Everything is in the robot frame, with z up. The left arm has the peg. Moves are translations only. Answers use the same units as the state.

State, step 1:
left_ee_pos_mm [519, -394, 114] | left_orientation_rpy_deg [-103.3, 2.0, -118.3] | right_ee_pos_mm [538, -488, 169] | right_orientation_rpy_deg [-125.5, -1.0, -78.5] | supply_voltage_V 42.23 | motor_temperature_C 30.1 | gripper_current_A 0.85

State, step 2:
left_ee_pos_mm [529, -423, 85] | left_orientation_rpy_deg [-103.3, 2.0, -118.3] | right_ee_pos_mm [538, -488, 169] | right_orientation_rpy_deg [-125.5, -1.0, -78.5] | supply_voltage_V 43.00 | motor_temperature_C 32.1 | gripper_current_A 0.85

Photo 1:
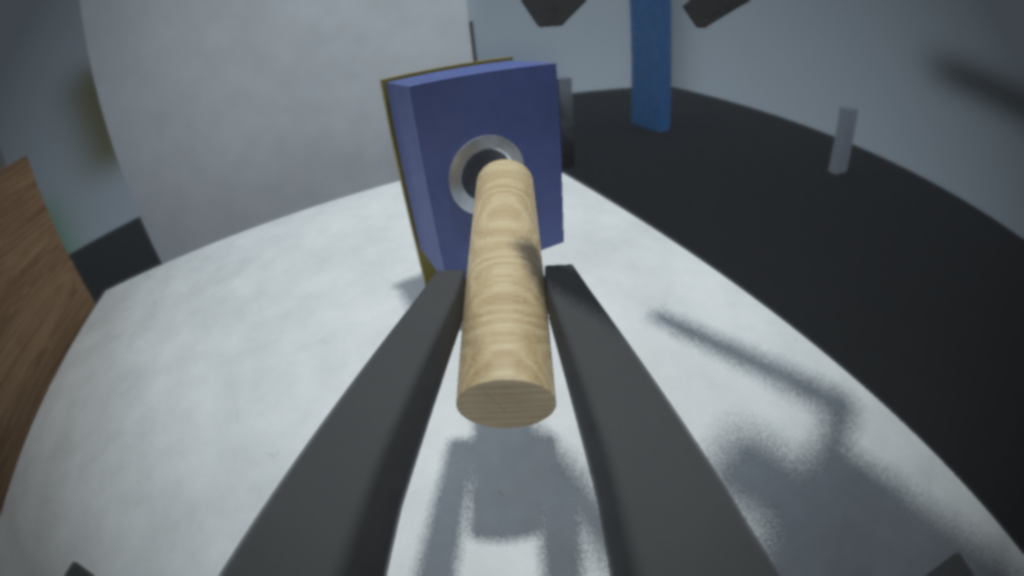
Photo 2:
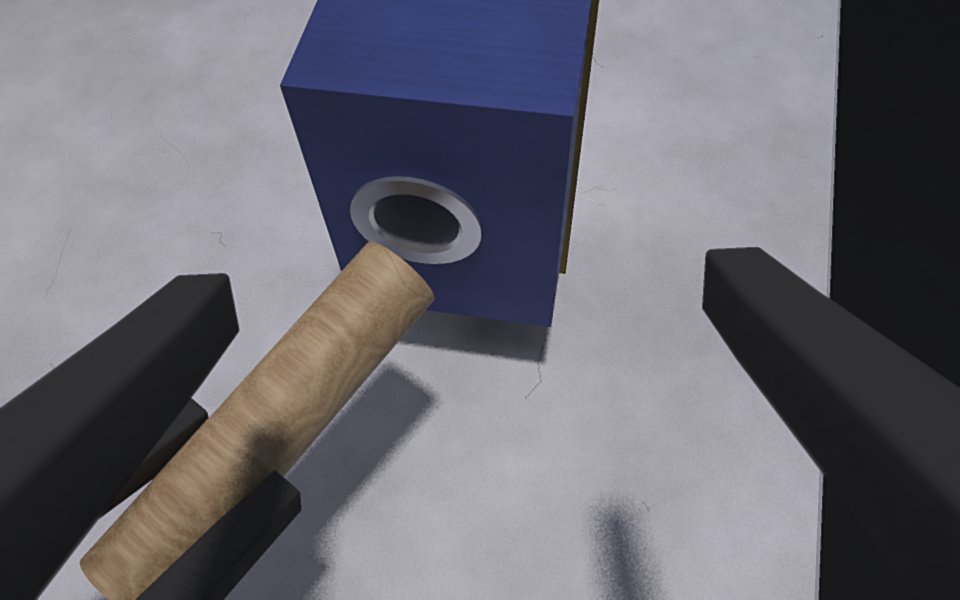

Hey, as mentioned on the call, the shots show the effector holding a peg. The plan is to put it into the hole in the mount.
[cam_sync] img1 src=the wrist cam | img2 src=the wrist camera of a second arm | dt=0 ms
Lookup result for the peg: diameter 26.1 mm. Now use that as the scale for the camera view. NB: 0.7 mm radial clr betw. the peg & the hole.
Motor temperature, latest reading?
32.1 C
